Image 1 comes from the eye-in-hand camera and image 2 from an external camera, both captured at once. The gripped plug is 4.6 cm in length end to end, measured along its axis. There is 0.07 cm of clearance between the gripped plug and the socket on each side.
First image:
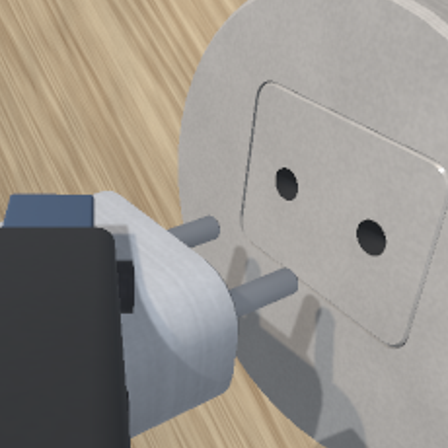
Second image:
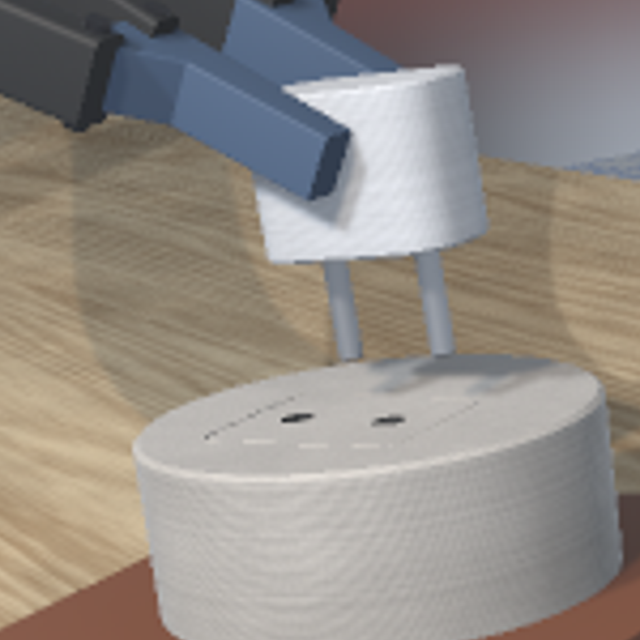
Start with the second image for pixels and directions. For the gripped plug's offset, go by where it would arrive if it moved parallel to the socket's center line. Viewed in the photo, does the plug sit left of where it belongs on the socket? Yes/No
No

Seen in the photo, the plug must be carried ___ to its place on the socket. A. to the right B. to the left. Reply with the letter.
B

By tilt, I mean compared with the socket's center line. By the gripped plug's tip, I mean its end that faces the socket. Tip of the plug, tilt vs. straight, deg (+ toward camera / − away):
2°

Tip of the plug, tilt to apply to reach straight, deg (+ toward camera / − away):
-2°

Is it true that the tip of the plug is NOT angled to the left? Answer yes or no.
yes

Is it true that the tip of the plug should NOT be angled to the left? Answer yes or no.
no

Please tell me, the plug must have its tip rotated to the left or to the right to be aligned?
To the left.

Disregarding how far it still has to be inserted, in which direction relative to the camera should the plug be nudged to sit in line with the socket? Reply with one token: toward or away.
toward

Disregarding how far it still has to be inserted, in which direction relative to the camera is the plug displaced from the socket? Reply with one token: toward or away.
away
